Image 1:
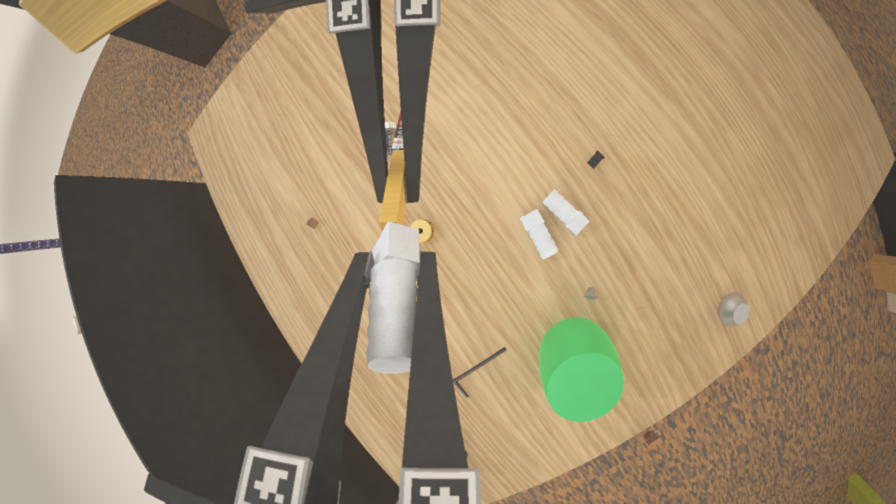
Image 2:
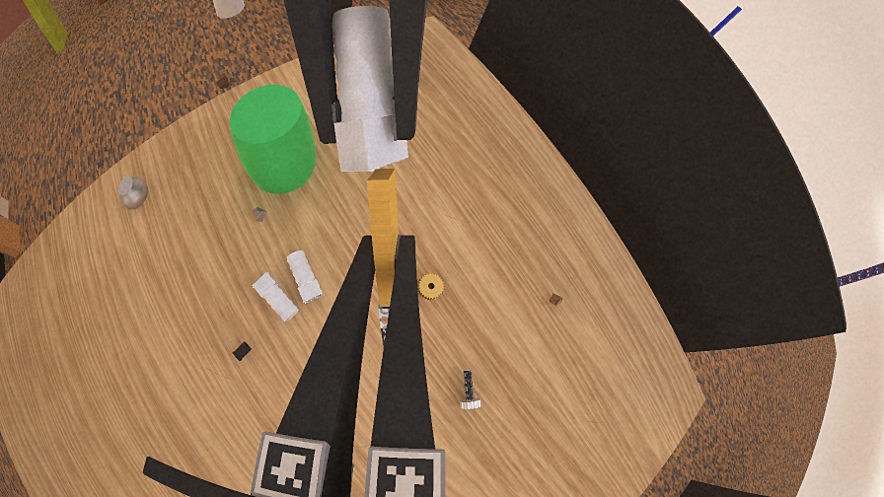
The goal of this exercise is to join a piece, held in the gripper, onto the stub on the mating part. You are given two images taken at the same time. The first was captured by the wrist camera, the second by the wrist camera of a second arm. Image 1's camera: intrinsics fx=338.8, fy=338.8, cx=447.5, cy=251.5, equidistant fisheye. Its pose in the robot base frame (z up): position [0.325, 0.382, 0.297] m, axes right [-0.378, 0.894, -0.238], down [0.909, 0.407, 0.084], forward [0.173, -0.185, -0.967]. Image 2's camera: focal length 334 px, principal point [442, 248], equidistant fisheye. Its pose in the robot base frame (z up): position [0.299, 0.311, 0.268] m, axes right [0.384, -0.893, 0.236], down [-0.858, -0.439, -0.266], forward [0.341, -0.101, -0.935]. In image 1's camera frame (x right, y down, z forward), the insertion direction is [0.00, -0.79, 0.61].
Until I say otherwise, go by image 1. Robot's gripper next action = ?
Tilt the piece's tail end 4.1° left, pivoting on its leading end. Roll it 27.5° counterclockwise, as seen from its tail end. Shift the piece 1.9 mm left. Then push it straight on.
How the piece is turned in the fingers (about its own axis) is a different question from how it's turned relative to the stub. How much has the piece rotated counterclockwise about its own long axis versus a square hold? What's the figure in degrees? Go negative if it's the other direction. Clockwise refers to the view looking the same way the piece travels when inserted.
-27.5
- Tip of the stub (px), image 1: [390, 234]
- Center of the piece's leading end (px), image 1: [394, 241]
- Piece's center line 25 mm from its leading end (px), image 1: [393, 292]
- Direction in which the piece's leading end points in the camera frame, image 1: [-0.07, -0.80, 0.60]
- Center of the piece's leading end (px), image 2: [375, 164]
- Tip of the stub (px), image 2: [381, 174]
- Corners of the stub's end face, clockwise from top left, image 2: [376, 169], [395, 168], [388, 179], [366, 180]
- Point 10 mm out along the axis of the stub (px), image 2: [380, 146]
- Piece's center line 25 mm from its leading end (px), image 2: [367, 93]
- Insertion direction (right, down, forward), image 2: [0.00, 0.89, 0.45]
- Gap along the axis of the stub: 3.7 mm
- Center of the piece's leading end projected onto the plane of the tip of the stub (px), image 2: [376, 174]
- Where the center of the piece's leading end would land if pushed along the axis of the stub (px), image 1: [395, 234]
